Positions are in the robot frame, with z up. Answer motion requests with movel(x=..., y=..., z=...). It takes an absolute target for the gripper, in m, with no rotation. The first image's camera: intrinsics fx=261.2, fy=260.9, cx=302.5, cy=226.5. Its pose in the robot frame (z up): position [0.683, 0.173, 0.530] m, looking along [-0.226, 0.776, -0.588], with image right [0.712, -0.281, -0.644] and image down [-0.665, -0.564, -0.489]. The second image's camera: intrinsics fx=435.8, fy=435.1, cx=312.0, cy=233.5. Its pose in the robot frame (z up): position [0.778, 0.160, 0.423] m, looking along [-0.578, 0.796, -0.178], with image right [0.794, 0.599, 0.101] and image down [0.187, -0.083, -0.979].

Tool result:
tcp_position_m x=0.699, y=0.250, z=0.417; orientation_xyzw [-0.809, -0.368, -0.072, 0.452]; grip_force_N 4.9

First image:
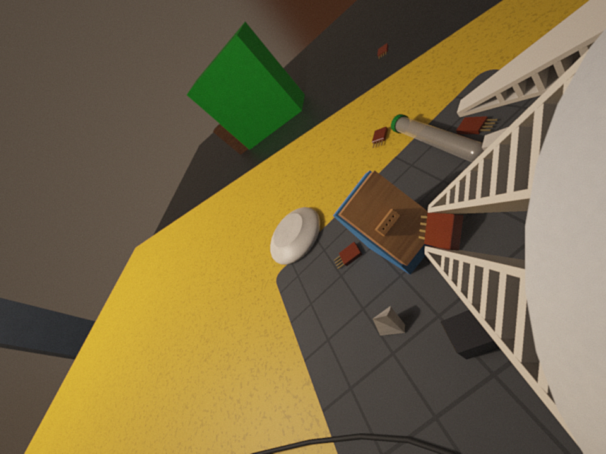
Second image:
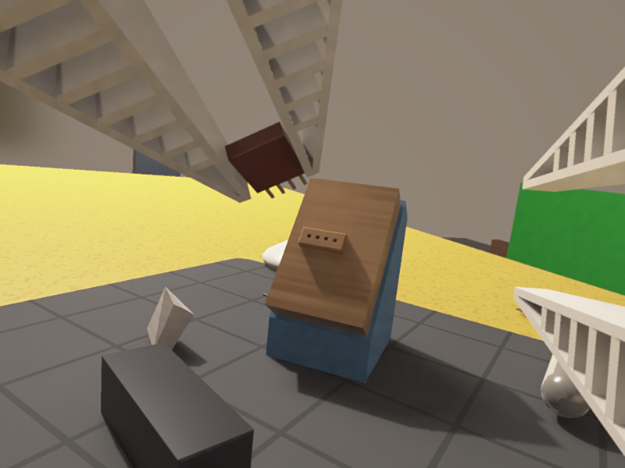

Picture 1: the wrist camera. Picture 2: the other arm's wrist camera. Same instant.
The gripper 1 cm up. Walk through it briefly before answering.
Now at x=0.699, y=0.250, z=0.417
Move by x=0.000, y=0.000, z=0.010
x: 0.699 + 0.000 = 0.699
y: 0.250 + 0.000 = 0.250
z: 0.417 + 0.010 = 0.427
Answer: movel(x=0.699, y=0.250, z=0.427)

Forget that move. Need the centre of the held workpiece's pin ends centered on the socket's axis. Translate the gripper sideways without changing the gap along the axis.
movel(x=0.698, y=0.252, z=0.420)
